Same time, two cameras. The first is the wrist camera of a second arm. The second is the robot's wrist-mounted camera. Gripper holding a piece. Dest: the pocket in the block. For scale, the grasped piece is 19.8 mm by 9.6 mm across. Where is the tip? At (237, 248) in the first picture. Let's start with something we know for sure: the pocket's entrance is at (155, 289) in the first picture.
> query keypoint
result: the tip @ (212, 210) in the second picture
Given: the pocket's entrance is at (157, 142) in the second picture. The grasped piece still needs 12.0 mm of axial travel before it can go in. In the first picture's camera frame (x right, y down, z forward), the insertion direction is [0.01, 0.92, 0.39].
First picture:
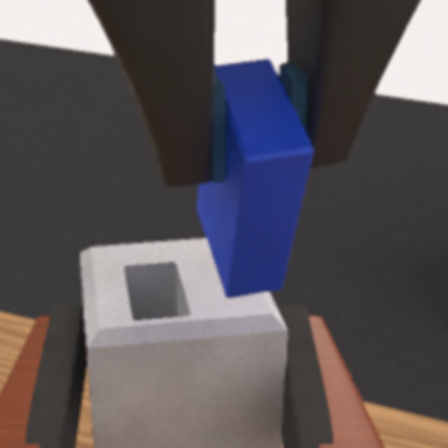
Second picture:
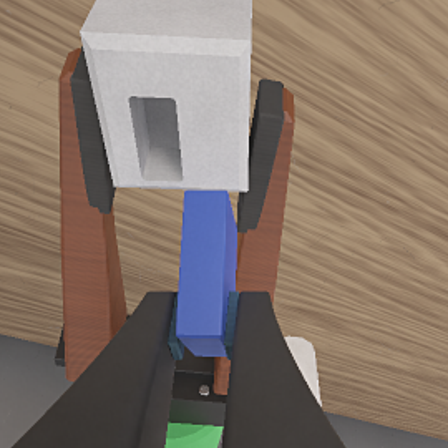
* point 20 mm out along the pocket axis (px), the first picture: (152, 188)
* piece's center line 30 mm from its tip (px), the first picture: (257, 119)
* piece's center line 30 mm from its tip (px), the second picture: (206, 335)
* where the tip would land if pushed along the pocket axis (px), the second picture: (215, 180)
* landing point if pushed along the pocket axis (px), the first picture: (236, 310)
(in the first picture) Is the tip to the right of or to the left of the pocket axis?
right
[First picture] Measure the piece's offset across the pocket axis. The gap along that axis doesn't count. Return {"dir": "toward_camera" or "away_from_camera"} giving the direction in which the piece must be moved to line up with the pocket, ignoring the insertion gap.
{"dir": "away_from_camera"}
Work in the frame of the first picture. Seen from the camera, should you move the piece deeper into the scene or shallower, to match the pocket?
Deeper
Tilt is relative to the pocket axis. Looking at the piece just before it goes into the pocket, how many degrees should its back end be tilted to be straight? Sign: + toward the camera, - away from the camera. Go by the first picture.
-26°
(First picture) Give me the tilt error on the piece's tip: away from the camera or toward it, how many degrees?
Away from the camera, 26°
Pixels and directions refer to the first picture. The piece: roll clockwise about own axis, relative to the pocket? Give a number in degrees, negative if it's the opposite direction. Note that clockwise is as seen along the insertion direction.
-6
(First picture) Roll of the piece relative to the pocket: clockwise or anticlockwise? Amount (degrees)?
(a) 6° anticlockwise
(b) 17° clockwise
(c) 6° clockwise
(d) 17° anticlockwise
a
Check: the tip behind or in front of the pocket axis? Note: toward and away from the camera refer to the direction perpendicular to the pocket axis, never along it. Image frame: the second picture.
behind
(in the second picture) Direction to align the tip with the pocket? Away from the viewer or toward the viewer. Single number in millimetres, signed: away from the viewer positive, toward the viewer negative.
-6.6
